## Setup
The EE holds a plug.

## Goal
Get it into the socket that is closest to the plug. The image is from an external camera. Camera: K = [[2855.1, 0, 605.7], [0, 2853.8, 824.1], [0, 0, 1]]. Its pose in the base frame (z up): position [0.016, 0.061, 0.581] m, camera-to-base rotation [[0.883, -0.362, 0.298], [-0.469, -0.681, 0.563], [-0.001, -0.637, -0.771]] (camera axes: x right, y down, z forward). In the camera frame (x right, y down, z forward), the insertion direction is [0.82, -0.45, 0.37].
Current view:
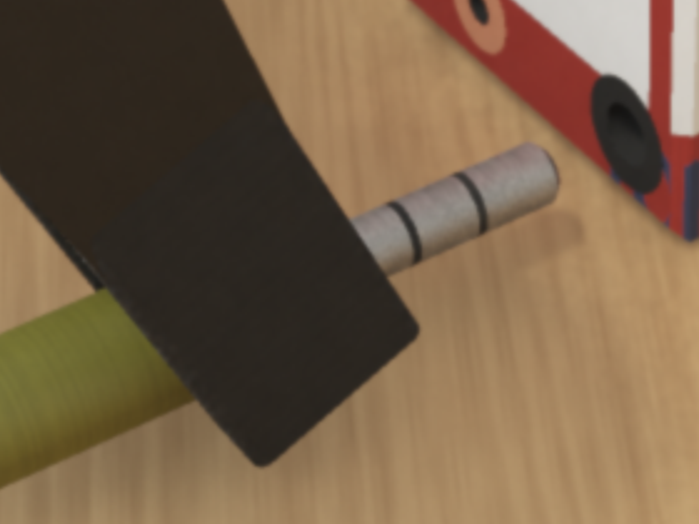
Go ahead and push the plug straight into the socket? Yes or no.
Yes. It's lined up and straight, so guide it straight in.

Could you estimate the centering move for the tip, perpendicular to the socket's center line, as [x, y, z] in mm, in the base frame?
[0.0, 0.0, 0.0]

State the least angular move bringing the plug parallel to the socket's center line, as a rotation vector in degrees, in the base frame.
[0, 0, 0]

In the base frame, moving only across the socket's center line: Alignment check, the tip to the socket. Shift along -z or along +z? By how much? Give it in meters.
0.000 m
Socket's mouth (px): (626, 134)
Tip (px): (547, 169)
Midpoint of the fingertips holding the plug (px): (255, 311)
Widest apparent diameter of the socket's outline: 68 px
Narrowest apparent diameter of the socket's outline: 31 px
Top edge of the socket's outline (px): (613, 102)
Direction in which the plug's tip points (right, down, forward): [0.81, -0.45, 0.37]
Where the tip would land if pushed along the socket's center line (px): (626, 134)
